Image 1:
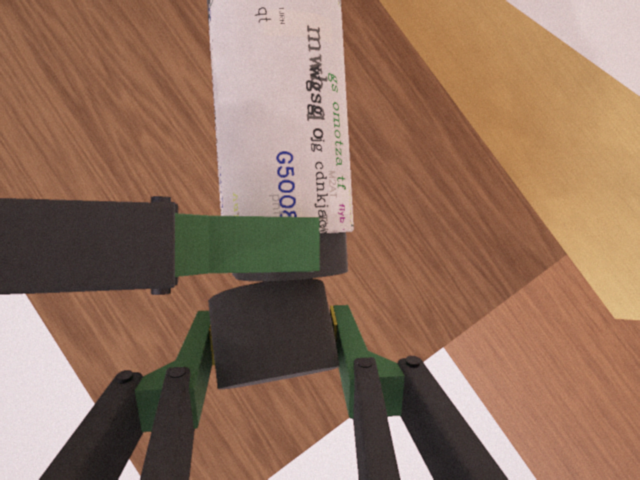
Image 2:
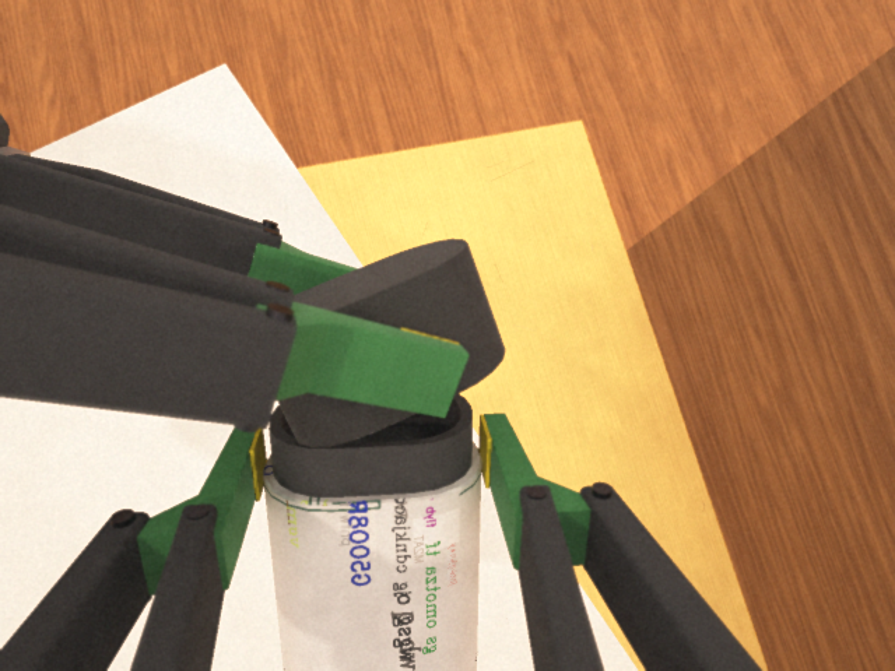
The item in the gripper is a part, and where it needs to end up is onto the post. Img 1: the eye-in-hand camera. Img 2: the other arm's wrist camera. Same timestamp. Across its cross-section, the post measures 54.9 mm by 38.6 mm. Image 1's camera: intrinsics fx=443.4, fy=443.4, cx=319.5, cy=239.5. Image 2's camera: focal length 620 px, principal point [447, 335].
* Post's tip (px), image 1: [287, 272]
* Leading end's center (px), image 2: [399, 387]
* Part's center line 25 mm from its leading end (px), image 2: [363, 299]
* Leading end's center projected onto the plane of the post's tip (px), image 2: [400, 421]
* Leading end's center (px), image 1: [268, 298]

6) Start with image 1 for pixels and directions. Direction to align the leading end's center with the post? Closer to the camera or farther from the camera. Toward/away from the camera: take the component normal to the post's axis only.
Closer

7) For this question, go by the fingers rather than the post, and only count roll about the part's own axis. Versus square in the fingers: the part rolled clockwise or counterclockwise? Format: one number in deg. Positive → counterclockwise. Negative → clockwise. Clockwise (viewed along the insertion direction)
1

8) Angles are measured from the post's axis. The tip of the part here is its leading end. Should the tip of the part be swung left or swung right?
It should be swung right.
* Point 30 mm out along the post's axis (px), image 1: [292, 353]
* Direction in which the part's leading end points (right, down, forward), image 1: [-0.18, -0.94, 0.30]

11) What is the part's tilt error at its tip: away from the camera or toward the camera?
The tip is off by 19° away from the camera.

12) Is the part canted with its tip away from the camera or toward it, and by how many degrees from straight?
Tip away from the camera, 19°
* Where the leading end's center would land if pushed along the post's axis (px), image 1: [267, 272]

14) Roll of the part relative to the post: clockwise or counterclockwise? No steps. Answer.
Counterclockwise
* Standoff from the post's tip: 1.0 cm
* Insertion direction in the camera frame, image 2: [0.00, 0.95, 0.32]
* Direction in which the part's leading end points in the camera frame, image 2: [0.34, 0.89, 0.30]
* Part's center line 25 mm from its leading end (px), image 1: [278, 365]
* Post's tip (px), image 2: [372, 412]

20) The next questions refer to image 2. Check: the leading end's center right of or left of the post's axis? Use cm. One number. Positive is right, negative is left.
0.7

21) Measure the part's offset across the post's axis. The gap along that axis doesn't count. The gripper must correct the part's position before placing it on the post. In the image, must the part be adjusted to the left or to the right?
To the left
